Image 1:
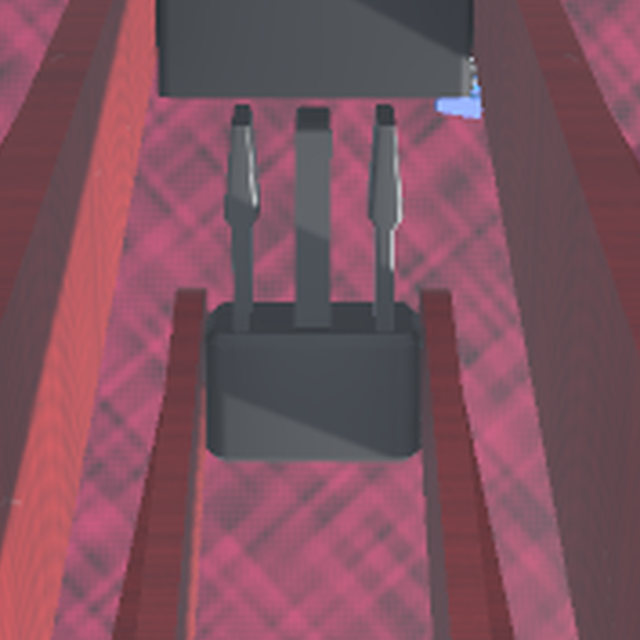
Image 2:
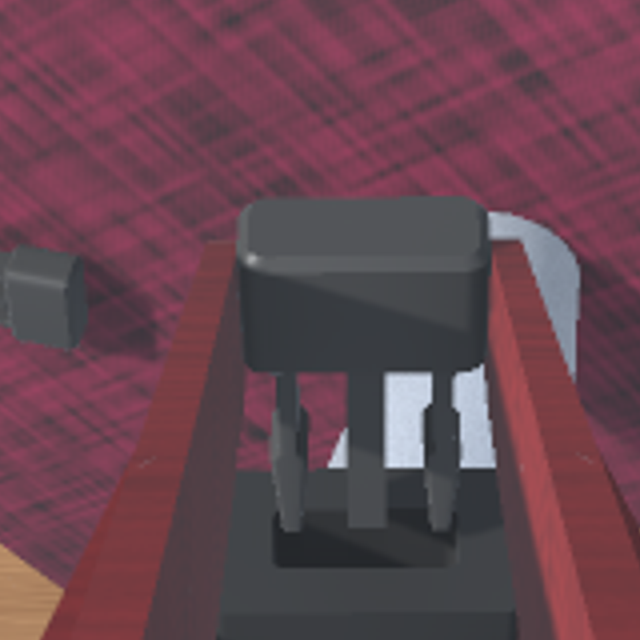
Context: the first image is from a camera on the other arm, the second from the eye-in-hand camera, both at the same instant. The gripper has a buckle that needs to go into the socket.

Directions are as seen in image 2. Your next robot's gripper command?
It's lined up and straight, so slide it straight in.
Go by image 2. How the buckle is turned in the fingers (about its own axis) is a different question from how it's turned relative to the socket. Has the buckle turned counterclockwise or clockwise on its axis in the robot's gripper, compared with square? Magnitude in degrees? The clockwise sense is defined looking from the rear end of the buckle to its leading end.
0.0°
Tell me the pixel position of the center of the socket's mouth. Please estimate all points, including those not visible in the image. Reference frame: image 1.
[314, 70]
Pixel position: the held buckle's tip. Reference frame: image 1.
[313, 115]
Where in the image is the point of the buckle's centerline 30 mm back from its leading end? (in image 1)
[313, 390]
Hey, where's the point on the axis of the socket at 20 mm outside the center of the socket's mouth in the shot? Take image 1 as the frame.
[314, 257]
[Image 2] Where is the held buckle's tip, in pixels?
[366, 504]
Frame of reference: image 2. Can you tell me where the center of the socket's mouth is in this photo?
[365, 537]
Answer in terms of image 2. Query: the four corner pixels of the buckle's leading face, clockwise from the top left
[284, 478], [447, 477], [450, 530], [283, 532]
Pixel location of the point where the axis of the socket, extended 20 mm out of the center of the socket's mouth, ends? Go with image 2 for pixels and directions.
[364, 396]
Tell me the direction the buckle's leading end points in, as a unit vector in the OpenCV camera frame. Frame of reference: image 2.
[0.01, 0.77, 0.64]
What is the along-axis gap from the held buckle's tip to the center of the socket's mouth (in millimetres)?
5 mm
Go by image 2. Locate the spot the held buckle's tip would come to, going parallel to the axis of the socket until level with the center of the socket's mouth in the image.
[366, 536]
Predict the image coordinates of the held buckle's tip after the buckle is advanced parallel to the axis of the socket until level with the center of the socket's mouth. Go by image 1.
[313, 69]
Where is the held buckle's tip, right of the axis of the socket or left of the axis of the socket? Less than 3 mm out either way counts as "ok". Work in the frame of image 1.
ok
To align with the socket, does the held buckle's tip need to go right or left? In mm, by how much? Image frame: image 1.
0 mm
